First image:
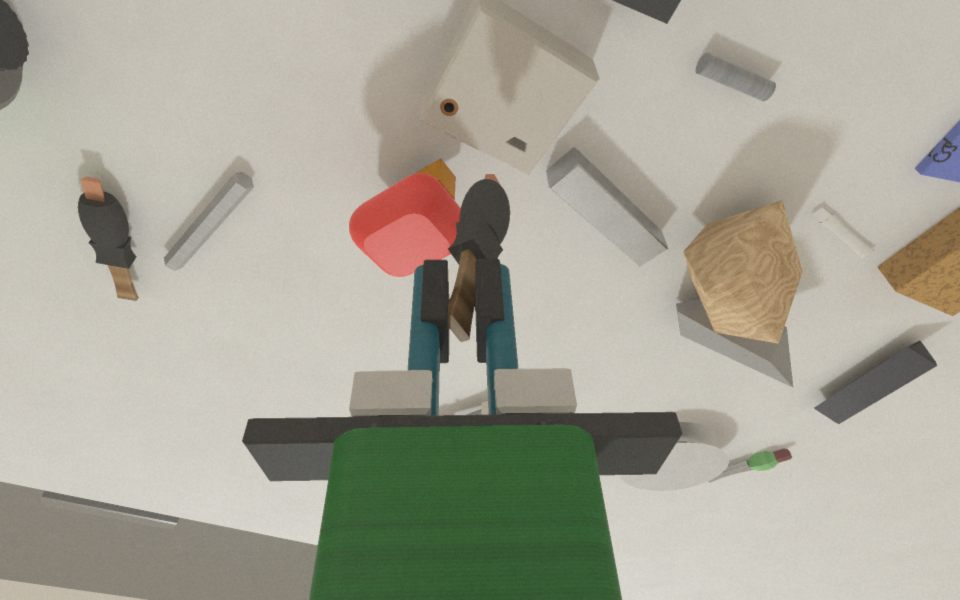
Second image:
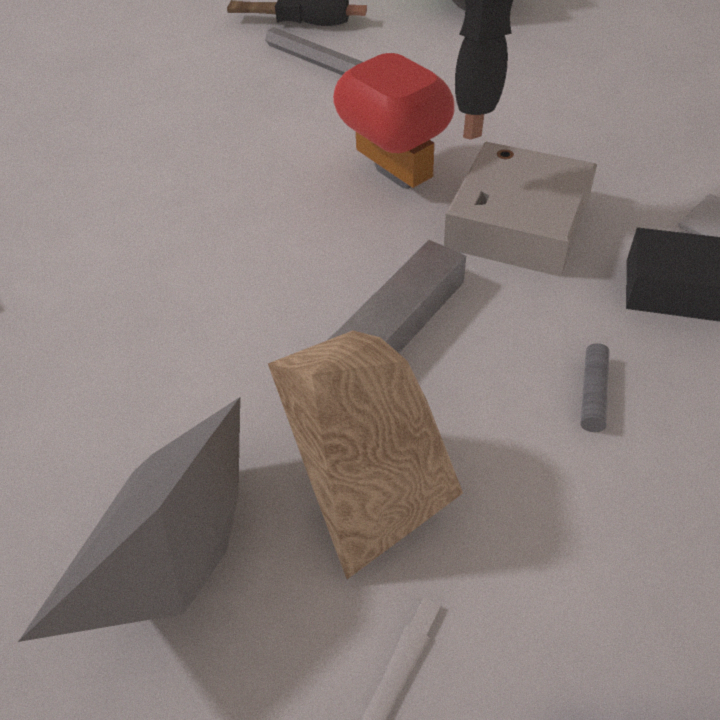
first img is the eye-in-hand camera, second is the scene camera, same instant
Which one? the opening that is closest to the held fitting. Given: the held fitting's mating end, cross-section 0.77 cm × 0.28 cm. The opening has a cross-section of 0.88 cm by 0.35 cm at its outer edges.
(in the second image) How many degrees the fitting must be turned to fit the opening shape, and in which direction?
30° counterclockwise
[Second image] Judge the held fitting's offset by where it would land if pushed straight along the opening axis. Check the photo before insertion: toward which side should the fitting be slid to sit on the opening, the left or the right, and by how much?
The right, 5 mm
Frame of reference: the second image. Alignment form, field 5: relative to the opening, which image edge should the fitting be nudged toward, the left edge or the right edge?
Right edge
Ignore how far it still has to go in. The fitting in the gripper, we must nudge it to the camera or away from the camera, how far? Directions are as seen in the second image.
To the camera, 8 mm.
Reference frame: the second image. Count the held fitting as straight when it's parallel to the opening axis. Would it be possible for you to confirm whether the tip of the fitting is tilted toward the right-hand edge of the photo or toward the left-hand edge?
It is tilted toward the left-hand edge.
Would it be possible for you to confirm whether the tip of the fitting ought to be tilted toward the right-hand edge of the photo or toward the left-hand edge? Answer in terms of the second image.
It ought to be tilted toward the right-hand edge.
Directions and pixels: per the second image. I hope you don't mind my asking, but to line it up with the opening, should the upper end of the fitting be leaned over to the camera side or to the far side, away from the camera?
Camera side
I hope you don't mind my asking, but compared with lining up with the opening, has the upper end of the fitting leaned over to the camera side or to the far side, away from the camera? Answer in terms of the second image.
Far side
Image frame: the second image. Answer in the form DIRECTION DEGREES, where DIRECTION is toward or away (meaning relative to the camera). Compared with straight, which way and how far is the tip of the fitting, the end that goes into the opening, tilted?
toward 10
